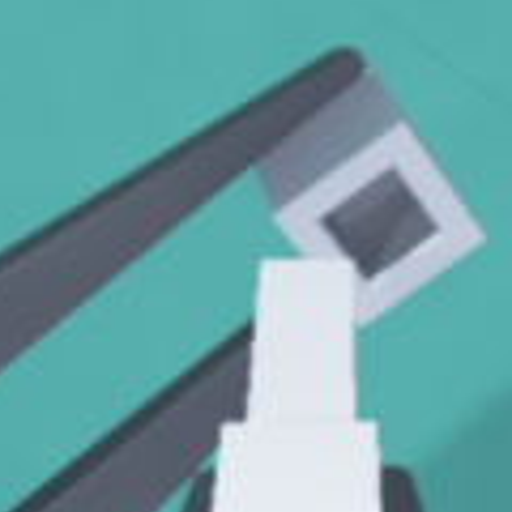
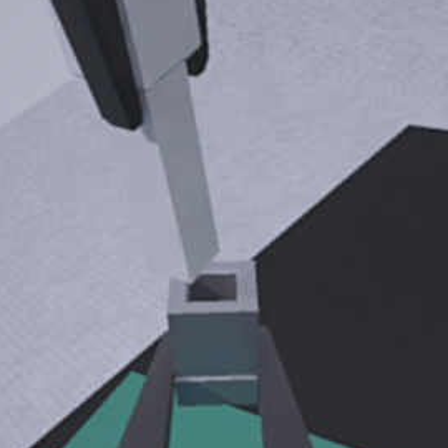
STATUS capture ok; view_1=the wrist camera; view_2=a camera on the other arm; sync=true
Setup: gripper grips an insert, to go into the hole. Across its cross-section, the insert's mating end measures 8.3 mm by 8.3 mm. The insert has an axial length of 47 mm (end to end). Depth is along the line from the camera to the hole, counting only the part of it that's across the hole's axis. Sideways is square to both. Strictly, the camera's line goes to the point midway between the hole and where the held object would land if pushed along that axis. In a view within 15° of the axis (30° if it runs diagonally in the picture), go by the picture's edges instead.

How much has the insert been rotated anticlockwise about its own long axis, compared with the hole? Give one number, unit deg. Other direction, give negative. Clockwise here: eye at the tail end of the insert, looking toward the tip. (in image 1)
-33
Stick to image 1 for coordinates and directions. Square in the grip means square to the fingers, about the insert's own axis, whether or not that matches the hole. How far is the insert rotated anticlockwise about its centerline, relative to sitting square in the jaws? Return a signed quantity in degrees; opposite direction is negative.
0
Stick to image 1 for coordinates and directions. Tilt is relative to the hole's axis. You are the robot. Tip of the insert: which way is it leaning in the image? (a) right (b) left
a
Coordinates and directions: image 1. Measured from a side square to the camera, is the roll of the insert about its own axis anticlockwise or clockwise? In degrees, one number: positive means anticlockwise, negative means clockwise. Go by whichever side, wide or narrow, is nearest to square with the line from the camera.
+3
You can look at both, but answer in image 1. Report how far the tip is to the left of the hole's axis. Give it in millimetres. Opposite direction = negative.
+9.3
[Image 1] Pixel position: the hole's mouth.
(381, 227)
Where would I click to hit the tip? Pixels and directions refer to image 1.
(307, 299)
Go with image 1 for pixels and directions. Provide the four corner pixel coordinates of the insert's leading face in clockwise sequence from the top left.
(262, 259), (350, 258), (352, 337), (266, 338)
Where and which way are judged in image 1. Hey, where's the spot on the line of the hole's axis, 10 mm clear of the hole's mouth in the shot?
(402, 269)
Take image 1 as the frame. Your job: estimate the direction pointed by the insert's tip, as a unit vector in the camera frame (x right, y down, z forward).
[-0.02, -0.55, 0.83]
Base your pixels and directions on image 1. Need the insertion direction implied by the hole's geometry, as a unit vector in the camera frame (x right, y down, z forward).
[-0.20, -0.54, 0.82]
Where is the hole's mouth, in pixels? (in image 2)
(212, 285)
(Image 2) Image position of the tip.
(184, 260)
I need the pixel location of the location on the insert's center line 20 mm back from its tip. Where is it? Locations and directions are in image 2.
(158, 152)
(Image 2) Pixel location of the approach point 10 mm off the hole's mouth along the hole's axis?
(209, 238)
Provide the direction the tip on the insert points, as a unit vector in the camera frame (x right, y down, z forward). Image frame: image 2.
[0.10, 0.64, 0.76]
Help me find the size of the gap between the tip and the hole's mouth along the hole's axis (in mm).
11.2
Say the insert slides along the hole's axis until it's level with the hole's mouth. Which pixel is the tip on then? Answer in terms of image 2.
(189, 315)
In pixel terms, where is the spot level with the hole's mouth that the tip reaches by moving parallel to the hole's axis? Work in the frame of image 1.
(289, 250)
